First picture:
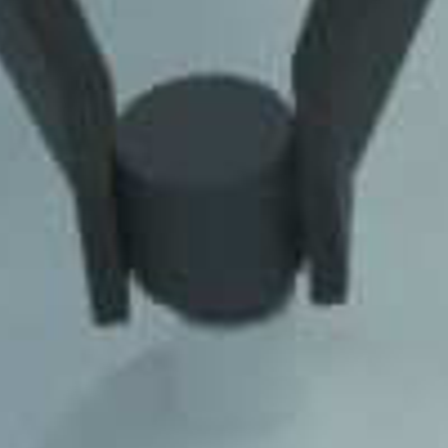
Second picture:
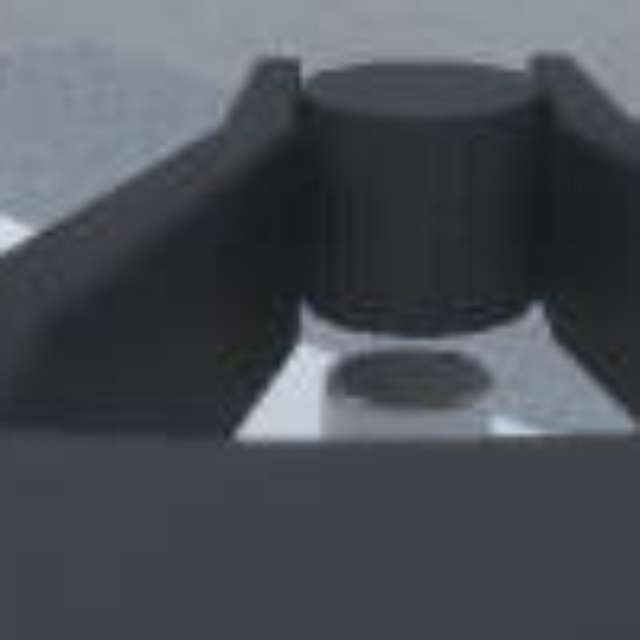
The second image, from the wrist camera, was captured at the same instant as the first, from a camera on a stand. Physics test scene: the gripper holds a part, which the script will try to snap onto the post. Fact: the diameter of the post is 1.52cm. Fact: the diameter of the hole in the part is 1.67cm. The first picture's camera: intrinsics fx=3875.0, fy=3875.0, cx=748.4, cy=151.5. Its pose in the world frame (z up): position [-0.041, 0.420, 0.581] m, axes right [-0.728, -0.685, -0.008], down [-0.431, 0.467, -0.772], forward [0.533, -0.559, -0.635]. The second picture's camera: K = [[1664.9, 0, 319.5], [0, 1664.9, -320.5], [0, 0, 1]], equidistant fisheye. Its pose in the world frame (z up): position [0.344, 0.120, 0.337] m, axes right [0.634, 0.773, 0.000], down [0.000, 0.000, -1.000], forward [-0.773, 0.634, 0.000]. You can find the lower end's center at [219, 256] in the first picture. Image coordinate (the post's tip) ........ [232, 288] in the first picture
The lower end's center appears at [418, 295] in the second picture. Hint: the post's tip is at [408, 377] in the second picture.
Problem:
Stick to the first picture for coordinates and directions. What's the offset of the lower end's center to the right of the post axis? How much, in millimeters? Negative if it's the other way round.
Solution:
-1.0
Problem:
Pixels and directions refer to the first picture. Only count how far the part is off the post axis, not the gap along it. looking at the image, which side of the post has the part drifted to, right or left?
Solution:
left
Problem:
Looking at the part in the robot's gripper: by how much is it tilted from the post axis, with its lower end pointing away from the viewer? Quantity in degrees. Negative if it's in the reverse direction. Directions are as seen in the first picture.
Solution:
0
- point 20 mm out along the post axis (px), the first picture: [216, 158]
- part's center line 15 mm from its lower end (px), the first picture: [206, 158]
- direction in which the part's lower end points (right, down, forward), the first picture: [0.01, 0.77, 0.64]
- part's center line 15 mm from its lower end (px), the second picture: [420, 134]
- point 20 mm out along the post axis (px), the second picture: [410, 165]
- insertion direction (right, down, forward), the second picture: [0.00, 1.00, 0.00]
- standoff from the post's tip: 7.1 mm
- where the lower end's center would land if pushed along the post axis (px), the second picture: [417, 367]
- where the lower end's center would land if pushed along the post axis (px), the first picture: [224, 302]
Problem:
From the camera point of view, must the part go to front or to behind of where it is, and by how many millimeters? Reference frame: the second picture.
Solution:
To front, 2.4 mm
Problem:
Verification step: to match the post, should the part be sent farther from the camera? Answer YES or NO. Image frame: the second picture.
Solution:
NO
